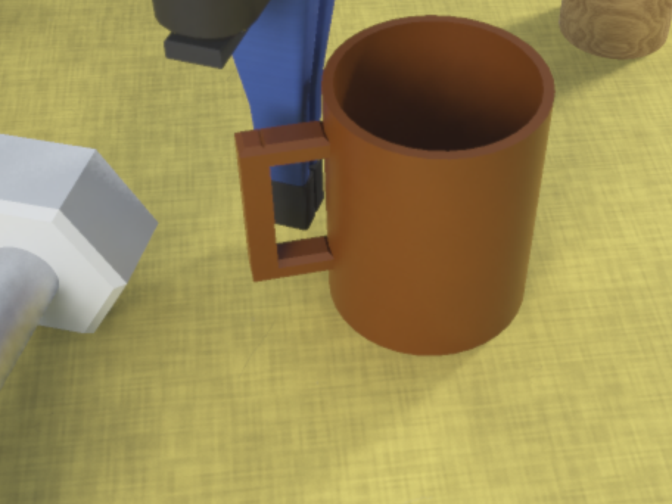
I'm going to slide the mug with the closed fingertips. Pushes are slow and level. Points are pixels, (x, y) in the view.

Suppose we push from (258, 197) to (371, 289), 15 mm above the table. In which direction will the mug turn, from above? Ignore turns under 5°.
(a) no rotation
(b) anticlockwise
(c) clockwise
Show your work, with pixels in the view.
In the view, it goes mostly right.
The center of mass is at (413, 204). Projected to the push's height, it's at (411, 253).
The push's line passes below the center of mass.
Pushing right, below the center of mass, turns it counterclockwise.
Answer: b
